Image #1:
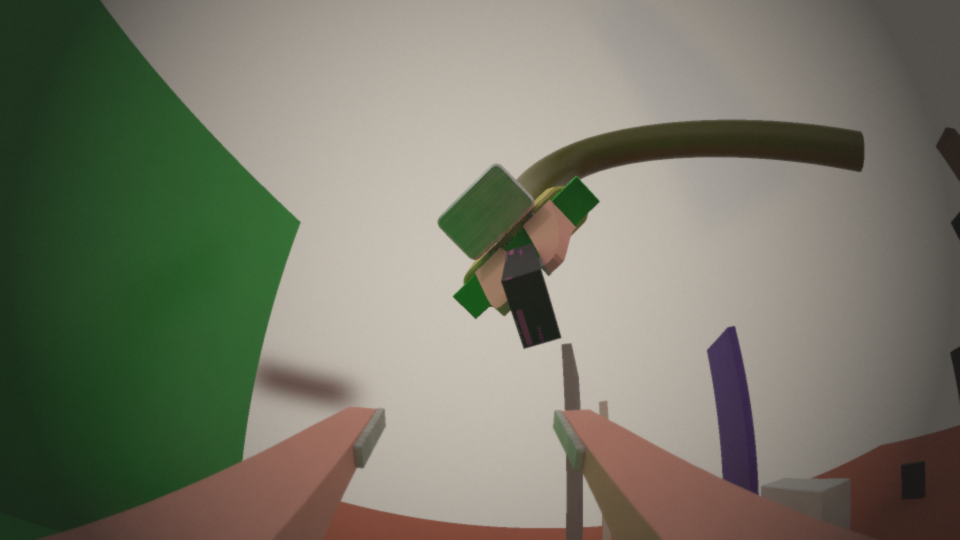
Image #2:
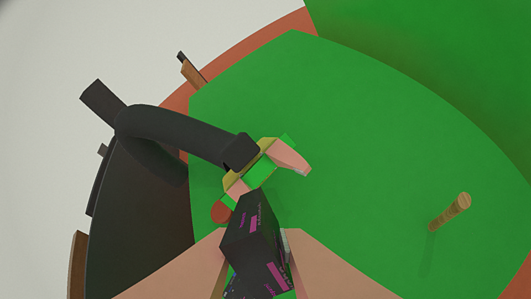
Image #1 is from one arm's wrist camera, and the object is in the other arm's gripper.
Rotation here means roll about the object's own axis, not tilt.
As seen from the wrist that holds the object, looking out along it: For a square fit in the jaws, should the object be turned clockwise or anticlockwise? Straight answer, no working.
clockwise

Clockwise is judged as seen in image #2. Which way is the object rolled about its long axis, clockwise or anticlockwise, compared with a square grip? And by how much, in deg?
anticlockwise, 26°
